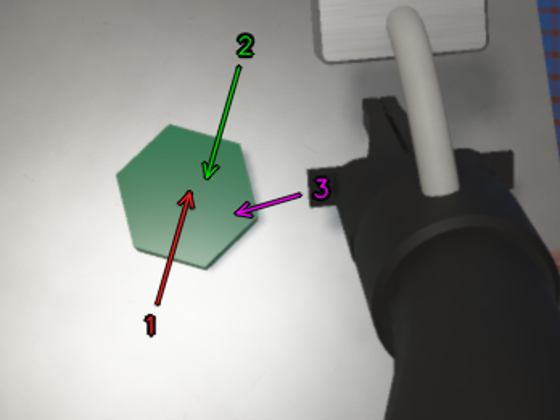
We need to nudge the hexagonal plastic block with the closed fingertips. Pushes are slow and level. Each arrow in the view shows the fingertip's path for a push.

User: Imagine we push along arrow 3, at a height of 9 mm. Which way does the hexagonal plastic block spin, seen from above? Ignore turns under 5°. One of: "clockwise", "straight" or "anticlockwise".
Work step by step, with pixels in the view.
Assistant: The push goes from (299, 195) to (237, 213).
In the view, it goes mostly left.
The center of mass is at (188, 198).
The push's line passes below the center of mass.
Pushing left, below the center of mass, turns it clockwise.
Answer: clockwise
